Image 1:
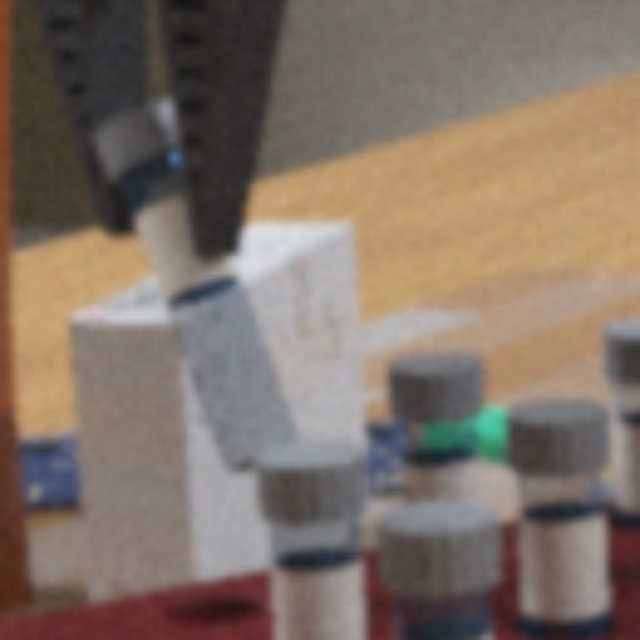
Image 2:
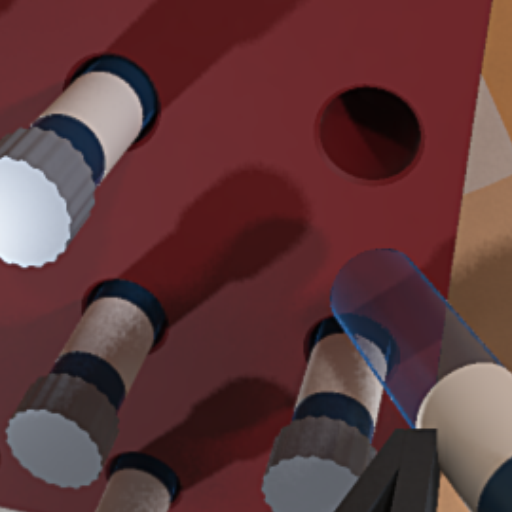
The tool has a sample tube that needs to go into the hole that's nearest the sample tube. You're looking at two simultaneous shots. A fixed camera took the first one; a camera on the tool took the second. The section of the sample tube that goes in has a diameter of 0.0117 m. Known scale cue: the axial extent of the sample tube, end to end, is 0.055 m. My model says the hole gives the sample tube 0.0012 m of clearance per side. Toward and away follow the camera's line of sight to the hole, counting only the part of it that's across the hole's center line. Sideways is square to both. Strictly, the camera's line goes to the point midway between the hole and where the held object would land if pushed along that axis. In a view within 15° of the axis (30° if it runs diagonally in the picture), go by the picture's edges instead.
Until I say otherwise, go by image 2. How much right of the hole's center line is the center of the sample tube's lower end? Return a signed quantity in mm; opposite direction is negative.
6.2
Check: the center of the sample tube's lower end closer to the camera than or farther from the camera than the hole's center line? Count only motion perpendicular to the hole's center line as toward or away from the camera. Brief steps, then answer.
Image 2: tip at (372, 286), hole at (368, 136)
Image 1: tip at (264, 459), hole at (215, 608)
Let g be the gap along the axis, d the offset away from image 2's camera, and s the offset to the right in image 2
s ≈ 6.2 mm
In image 2 it looks 17.4 mm out along the axis: 0.45 g + 0.89 d - 0.04 s = 17.4
In image 1 it looks 21.0 mm out along the axis: 0.95 g + 0.06 d + 0.29 s = 21.0
Solving: g = 19.6 mm, d = 9.9 mm
=> farther
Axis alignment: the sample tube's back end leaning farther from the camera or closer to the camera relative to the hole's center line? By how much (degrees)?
closer, 12°
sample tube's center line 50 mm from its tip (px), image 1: (153, 154)
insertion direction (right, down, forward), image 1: [0.04, 0.98, 0.17]
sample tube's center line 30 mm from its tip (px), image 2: (480, 426)
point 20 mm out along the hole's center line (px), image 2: (342, 209)
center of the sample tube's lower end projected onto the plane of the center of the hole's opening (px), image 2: (392, 209)
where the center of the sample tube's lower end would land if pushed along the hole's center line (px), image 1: (272, 587)
